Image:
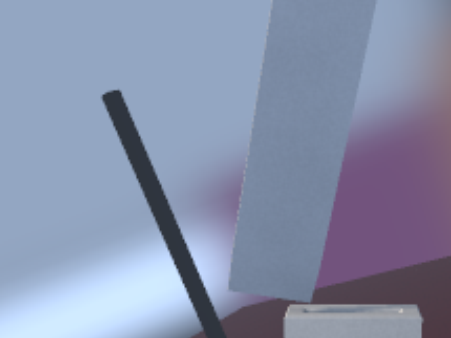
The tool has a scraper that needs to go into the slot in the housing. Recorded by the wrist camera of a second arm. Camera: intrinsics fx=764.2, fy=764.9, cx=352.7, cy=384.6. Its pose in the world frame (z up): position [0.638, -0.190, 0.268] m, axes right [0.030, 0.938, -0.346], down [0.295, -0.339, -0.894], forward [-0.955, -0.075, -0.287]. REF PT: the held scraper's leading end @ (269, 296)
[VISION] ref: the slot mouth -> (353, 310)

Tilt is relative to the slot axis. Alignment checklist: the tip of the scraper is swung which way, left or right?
left

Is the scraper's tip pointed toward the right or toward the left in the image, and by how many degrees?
Toward the left, 12.2°

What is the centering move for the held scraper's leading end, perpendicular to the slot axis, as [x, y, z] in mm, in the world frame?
[-0.1, 16.6, -6.1]

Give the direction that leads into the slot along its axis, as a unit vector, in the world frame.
[-0.01, -0.35, -0.94]

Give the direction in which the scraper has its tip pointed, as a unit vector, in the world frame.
[-0.16, -0.53, -0.83]

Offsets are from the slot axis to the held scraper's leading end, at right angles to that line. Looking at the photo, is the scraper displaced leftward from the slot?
Yes

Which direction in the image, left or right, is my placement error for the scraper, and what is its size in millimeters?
Left, 17.7 mm

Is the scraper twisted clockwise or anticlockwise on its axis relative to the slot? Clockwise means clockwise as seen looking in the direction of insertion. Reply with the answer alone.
anticlockwise

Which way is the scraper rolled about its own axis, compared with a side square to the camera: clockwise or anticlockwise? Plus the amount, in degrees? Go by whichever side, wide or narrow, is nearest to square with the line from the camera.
anticlockwise, 7.6°

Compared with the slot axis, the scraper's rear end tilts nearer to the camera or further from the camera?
nearer

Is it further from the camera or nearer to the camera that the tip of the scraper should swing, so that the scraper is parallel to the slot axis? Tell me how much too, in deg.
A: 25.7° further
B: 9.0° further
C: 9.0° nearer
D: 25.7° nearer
C
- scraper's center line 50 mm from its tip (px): (316, 43)
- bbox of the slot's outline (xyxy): [306, 308, 399, 312]
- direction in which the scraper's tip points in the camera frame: [-0.22, 0.88, 0.43]
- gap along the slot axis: 3.2 mm
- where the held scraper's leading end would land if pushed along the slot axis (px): (270, 310)
